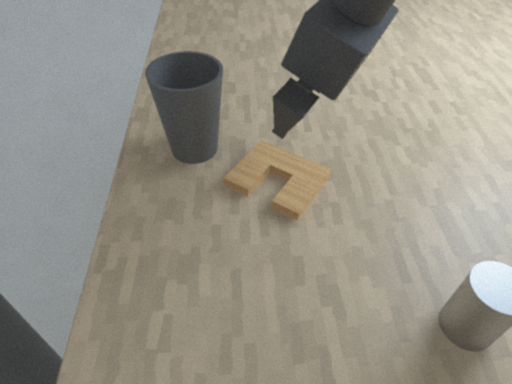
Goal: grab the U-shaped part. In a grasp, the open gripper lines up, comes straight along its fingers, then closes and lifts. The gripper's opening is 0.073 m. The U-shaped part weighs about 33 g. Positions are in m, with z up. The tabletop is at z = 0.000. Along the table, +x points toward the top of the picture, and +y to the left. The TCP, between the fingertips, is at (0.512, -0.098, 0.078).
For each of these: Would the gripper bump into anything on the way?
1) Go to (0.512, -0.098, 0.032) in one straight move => No.
